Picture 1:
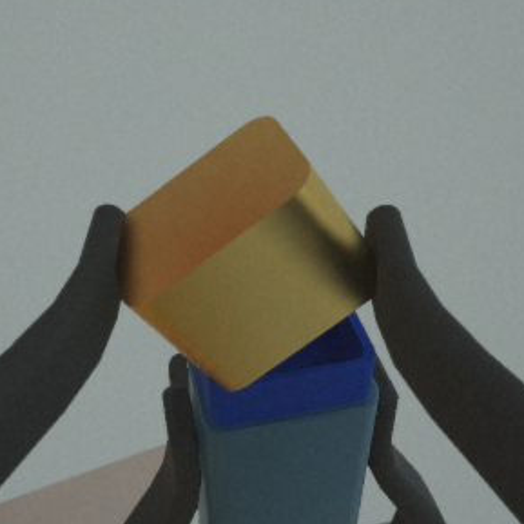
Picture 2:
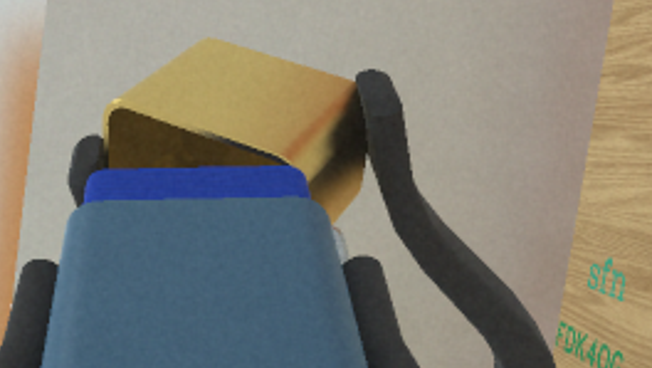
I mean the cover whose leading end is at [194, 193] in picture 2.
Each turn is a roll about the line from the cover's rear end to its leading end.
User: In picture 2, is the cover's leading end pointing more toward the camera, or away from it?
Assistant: toward

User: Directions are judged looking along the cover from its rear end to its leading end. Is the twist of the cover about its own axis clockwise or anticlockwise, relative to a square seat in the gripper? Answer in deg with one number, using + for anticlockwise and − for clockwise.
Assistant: 20
